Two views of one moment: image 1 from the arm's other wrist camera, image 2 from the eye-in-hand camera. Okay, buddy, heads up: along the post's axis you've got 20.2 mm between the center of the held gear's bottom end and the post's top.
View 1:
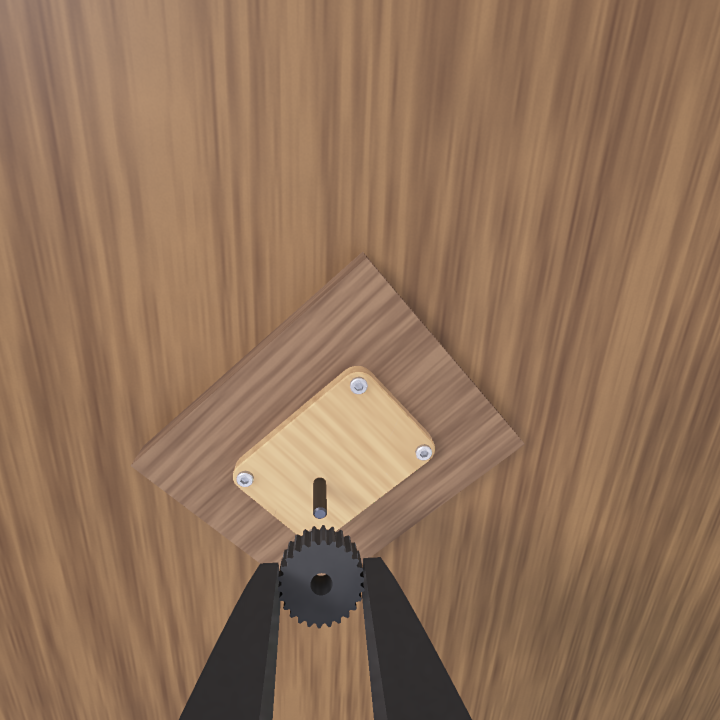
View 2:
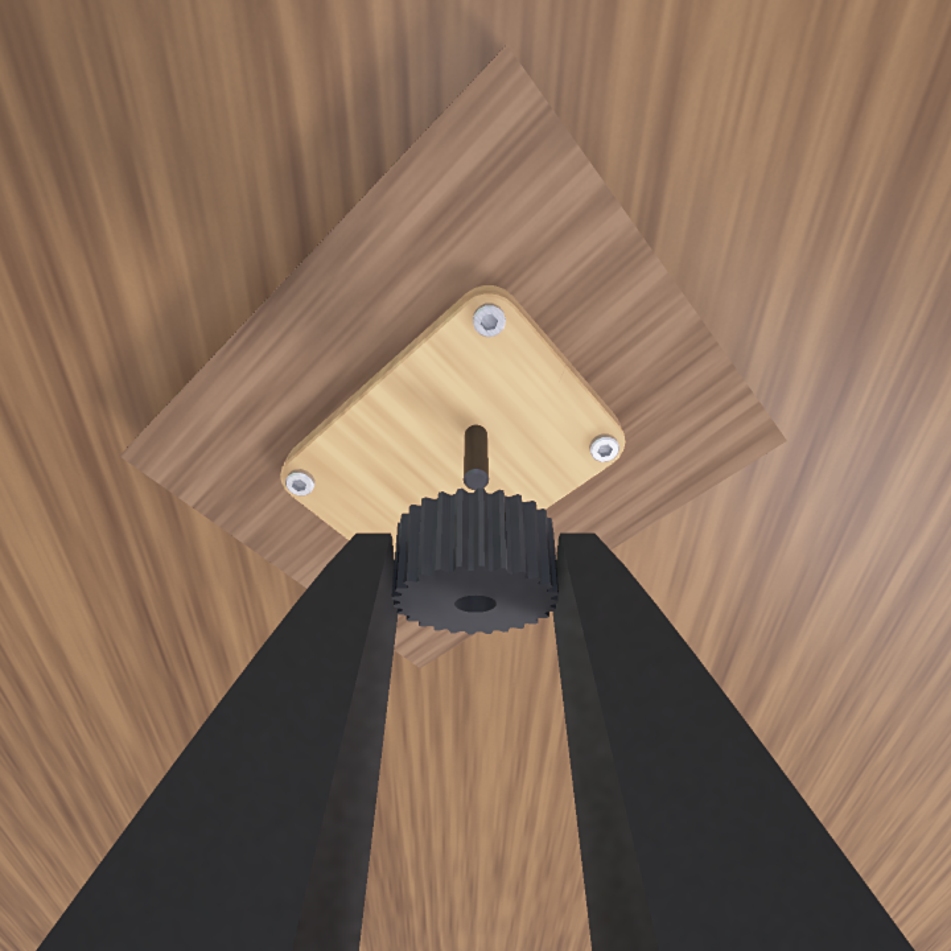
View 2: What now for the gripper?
Swing the held gear's rear end 22° toward the camera, pivoting on its leading end. Move the held gear 4 mm away from the camera. Then push it straight on.

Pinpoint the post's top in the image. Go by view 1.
[320, 514]

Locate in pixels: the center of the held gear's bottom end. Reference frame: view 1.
[321, 565]

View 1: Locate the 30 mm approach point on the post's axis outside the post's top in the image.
[321, 581]

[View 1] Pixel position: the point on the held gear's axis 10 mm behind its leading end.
[321, 579]

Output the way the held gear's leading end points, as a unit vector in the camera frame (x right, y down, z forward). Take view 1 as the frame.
[-0.09, 0.01, 1.00]

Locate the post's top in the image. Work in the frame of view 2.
[476, 481]

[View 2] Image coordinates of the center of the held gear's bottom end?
[475, 531]

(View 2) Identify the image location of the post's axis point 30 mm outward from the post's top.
[476, 588]

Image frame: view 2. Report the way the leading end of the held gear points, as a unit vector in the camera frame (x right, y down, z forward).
[0.00, -0.82, 0.57]

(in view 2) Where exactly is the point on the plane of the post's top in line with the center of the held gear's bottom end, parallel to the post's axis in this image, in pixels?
[475, 466]

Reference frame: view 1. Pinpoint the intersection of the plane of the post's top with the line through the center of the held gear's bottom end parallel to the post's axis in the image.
[320, 522]

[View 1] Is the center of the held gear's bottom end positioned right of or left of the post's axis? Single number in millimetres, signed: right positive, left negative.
0
